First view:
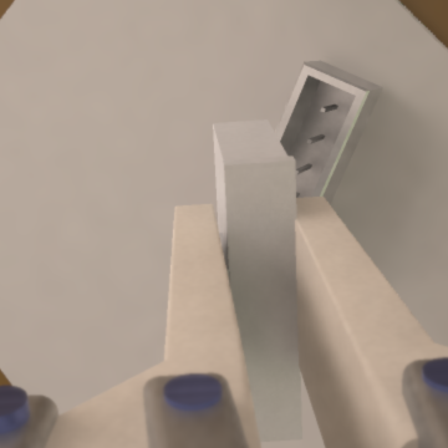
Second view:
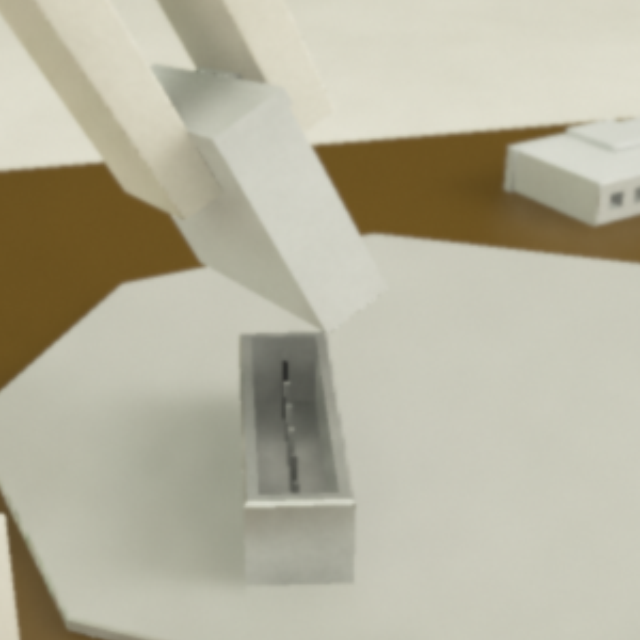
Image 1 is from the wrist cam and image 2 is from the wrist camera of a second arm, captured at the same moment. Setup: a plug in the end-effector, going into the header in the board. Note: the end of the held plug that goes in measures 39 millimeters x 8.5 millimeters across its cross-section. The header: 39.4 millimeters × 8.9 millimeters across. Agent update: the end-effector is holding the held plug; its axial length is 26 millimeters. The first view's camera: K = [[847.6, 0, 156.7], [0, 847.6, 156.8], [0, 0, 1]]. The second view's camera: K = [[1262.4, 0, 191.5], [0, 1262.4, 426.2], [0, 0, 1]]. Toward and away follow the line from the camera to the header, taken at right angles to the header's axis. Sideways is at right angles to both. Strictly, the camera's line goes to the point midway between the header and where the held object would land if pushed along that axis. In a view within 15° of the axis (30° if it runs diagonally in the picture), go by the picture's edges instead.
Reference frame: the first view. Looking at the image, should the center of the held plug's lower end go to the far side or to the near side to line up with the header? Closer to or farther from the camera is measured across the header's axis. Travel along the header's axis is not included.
near side
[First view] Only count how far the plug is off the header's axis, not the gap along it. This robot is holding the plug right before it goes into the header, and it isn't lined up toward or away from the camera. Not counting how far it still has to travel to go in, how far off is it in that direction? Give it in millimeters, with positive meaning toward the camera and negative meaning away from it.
-5.1 mm
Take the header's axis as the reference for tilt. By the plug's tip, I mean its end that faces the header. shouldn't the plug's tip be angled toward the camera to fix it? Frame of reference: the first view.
yes
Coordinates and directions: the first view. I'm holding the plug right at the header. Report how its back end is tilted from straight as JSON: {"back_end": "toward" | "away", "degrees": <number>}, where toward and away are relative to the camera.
{"back_end": "toward", "degrees": 18}
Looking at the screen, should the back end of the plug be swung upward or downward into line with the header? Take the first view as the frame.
upward
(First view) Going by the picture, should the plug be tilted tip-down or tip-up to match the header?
tip-down
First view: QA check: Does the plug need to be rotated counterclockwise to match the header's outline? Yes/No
No
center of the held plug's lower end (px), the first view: (245, 237)
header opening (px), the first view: (287, 188)
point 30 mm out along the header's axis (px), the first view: (223, 220)
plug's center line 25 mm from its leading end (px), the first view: (264, 306)
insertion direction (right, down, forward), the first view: [0.44, -0.12, 0.89]
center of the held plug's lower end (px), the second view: (285, 275)
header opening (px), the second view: (290, 406)
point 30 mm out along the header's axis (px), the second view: (288, 174)
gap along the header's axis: 14.9 mm
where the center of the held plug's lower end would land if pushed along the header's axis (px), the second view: (286, 382)
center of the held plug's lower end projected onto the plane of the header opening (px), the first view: (274, 220)
